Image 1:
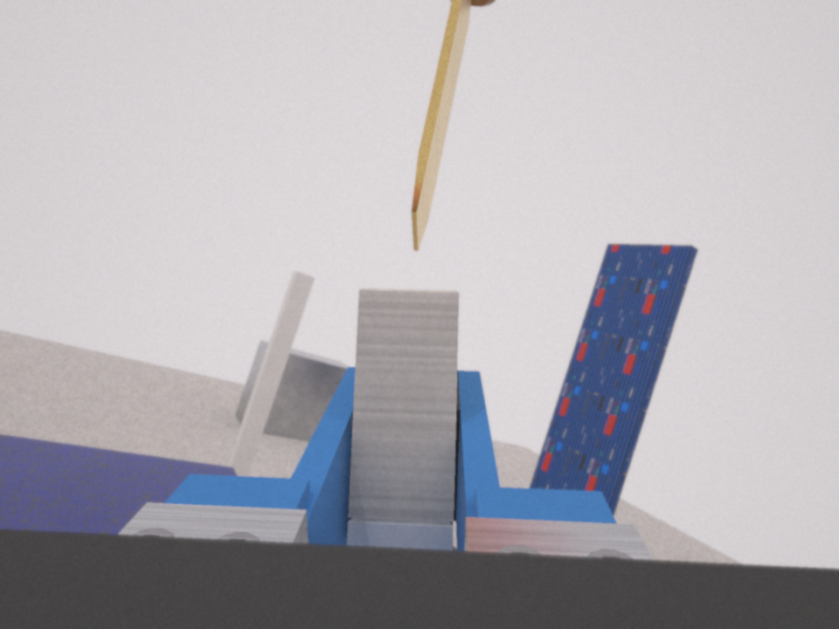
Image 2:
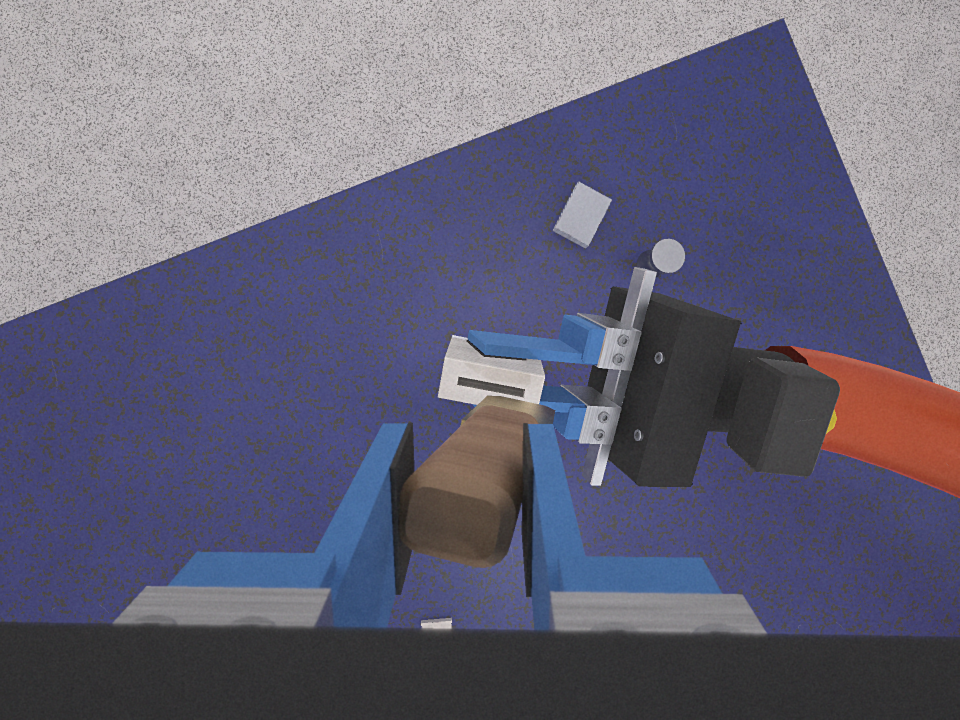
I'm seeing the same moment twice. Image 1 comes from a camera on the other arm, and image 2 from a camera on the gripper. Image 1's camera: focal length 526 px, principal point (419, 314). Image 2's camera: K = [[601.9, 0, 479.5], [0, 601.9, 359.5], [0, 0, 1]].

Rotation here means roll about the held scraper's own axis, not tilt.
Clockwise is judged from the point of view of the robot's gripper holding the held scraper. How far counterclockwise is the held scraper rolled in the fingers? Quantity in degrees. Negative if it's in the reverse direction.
-11.1
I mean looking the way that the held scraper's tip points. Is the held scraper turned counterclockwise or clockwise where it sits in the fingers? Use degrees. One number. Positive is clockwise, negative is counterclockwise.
11.1
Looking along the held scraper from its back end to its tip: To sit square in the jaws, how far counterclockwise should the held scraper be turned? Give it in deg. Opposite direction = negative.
11.1
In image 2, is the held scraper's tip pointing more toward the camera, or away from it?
Away
